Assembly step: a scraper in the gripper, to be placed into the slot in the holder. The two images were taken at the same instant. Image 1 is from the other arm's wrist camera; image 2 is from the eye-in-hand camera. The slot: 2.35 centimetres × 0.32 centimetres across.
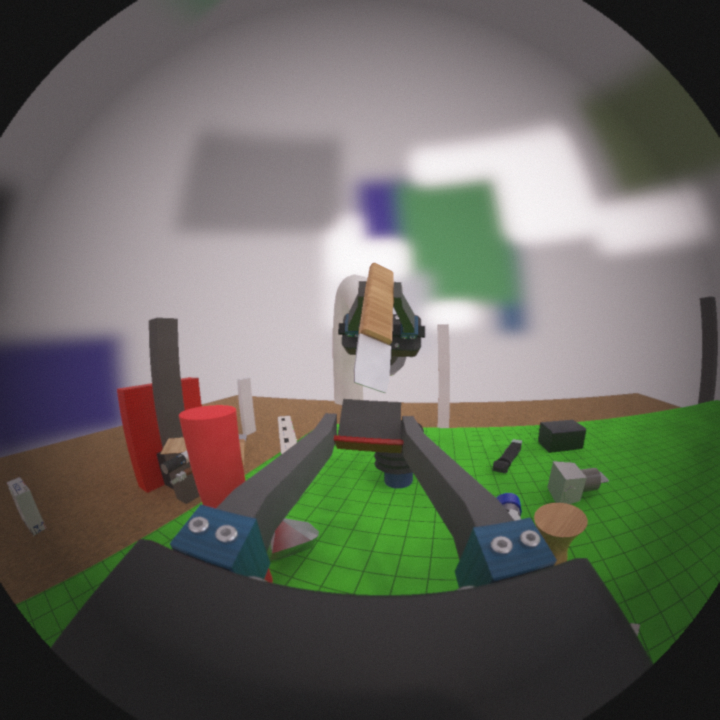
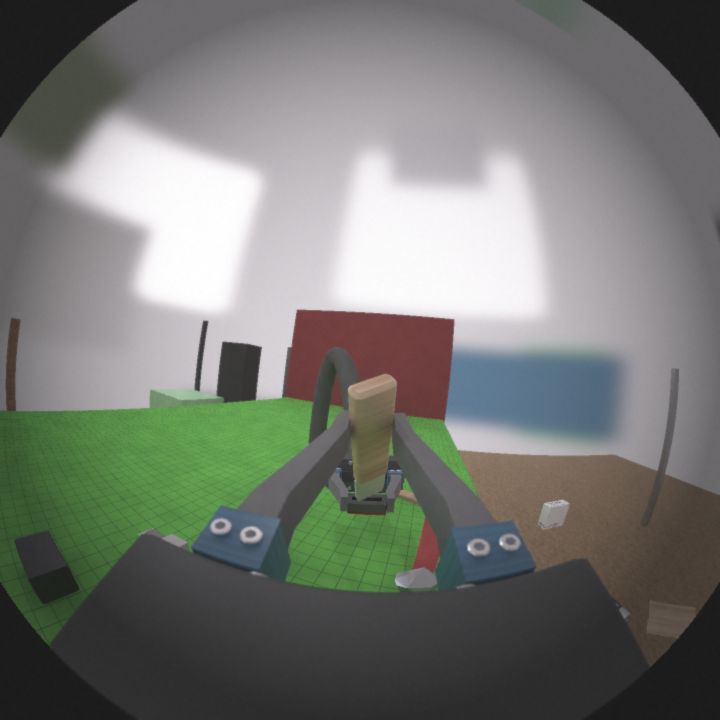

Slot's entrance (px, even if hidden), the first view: (372, 404)
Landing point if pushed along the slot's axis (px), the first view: (368, 405)
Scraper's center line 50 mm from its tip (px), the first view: (376, 322)
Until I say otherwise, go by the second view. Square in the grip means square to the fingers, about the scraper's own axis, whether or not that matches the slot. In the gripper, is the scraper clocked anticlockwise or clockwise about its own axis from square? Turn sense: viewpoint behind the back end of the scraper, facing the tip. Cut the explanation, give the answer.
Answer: Anticlockwise
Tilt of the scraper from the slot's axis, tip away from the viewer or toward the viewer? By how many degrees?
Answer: Toward, 3°
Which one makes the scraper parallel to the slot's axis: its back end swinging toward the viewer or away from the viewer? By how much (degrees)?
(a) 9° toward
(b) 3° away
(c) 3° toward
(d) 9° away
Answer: c
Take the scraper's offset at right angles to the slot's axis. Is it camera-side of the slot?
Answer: Yes.
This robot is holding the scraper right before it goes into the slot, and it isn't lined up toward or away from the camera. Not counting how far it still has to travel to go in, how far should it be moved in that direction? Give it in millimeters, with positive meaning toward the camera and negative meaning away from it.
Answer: -1.4 mm
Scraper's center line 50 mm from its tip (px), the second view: (370, 461)
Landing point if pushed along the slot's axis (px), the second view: (369, 500)
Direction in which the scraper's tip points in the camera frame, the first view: [-0.11, 0.81, -0.57]
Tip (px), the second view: (369, 495)
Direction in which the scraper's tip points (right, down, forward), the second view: [0.02, 0.81, 0.59]
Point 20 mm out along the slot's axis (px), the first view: (374, 374)
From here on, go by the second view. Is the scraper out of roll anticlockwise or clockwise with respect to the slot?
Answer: Anticlockwise
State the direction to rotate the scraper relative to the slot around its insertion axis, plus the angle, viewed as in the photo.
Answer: clockwise, 31°
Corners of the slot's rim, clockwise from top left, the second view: (352, 496), (382, 497), (382, 501), (351, 499)
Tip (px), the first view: (370, 387)
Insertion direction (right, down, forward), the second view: [0.01, 0.77, 0.63]
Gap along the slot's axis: 11.3 mm
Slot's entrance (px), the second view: (367, 498)
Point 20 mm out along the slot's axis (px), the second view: (367, 489)
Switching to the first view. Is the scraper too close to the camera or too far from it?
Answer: Too far
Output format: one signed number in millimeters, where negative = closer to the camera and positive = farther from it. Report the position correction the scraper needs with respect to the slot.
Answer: -1.5
